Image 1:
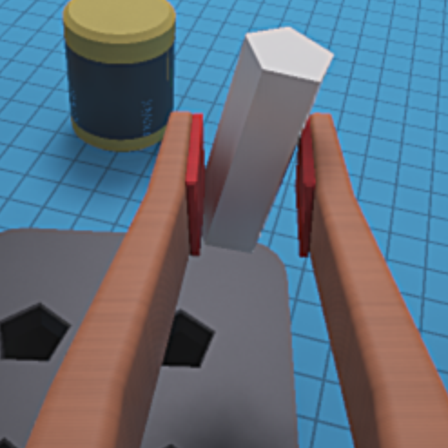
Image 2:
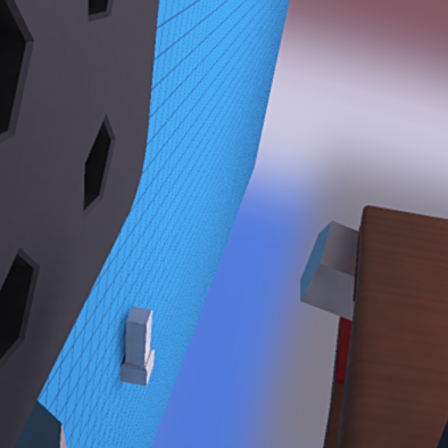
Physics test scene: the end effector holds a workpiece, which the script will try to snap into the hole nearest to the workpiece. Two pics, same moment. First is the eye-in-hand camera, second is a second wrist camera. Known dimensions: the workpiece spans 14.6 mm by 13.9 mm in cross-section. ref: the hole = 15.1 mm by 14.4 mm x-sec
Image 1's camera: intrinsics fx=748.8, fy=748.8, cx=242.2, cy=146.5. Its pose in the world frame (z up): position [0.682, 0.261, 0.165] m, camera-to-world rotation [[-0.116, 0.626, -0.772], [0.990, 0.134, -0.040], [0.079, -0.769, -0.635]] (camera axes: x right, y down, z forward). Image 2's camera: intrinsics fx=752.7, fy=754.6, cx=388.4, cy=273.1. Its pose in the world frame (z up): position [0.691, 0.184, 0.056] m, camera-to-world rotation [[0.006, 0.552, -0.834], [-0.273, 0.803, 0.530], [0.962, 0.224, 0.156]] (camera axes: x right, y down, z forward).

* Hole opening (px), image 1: [178, 339]
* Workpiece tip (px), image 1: [229, 224]
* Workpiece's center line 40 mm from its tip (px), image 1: [289, 54]
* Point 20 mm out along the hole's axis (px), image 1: [180, 280]
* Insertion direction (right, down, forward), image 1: [-0.08, 0.77, 0.63]
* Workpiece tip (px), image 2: [314, 259]
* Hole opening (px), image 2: [99, 167]
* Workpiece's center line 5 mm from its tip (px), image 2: [340, 270]
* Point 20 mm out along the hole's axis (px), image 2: [226, 197]
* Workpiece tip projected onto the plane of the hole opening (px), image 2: [98, 209]
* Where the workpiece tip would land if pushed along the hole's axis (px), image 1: [218, 339]
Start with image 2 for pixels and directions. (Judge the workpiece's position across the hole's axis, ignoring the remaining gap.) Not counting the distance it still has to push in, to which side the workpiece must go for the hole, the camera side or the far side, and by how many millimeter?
To the camera side, 5.9 mm.
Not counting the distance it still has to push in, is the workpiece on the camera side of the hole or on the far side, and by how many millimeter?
On the far side, 5.9 mm.
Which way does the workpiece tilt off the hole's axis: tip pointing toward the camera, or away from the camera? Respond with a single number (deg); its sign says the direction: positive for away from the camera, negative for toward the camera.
-5
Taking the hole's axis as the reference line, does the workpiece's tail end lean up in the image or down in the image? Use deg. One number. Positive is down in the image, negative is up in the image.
+8
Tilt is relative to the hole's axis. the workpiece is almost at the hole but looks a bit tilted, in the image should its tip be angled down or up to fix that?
its tip should be angled down.
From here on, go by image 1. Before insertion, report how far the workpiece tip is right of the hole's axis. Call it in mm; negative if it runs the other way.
+8.8
